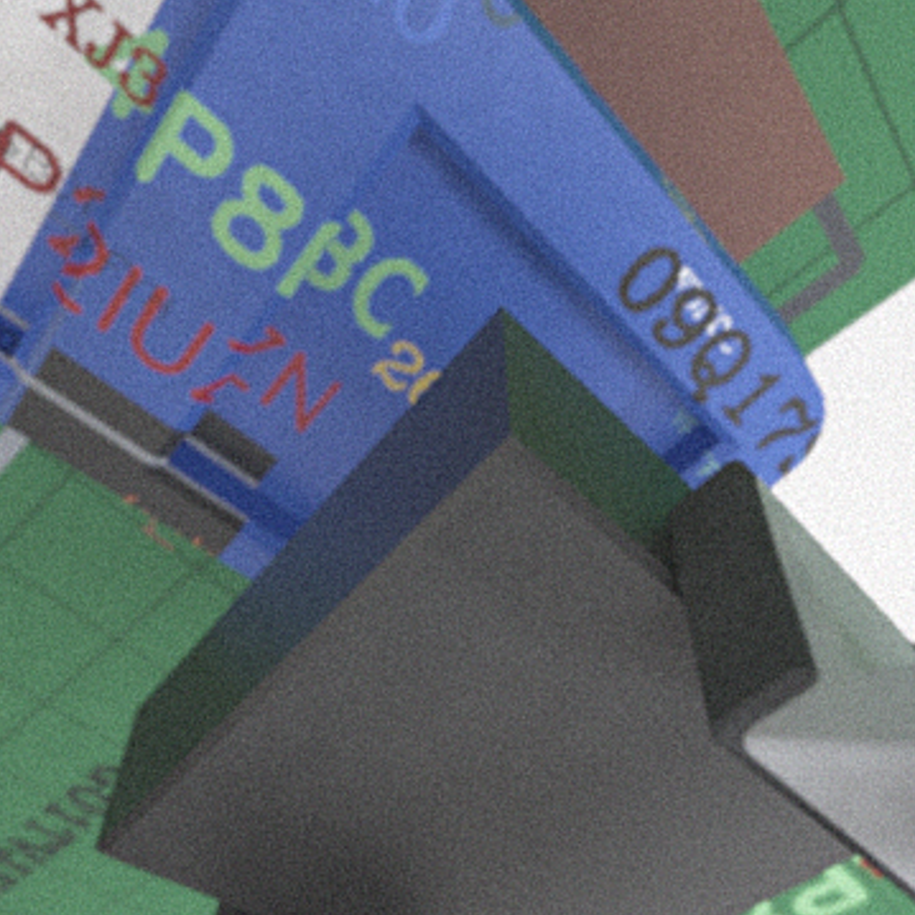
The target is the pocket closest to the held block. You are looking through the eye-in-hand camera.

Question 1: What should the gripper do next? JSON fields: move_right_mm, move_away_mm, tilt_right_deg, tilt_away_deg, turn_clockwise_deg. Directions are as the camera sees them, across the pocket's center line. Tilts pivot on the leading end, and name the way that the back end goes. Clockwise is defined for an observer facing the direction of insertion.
{"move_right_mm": -7.8, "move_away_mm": 2.3, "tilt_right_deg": 0, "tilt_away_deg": -1, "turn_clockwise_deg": 0}

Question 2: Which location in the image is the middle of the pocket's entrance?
(445, 459)

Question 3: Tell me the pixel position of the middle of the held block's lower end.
(514, 686)

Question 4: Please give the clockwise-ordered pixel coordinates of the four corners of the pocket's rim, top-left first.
(418, 129), (724, 447), (463, 669), (162, 470)

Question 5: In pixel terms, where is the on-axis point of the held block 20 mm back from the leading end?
(522, 829)

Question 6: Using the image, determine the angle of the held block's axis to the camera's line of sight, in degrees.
44°

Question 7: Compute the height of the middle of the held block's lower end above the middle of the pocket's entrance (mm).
53 mm

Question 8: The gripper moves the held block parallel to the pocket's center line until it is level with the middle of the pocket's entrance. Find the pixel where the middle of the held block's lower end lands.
(497, 443)

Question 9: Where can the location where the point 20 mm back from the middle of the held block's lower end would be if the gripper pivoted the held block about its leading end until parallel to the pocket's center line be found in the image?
(524, 826)

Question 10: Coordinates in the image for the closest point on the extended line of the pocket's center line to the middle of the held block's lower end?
(446, 703)
